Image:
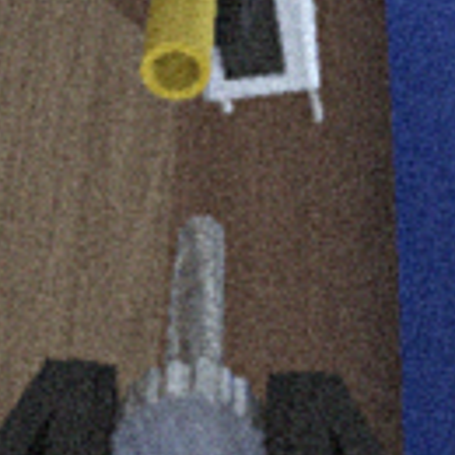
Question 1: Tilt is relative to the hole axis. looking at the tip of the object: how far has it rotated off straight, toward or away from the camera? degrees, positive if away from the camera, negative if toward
+18°
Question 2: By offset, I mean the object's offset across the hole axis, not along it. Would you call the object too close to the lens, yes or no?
No
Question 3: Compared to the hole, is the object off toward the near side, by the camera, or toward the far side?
Toward the far side, 16.1 mm.
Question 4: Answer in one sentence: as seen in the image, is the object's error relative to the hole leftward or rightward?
Its error is rightward.
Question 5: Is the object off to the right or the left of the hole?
It's off to the right.
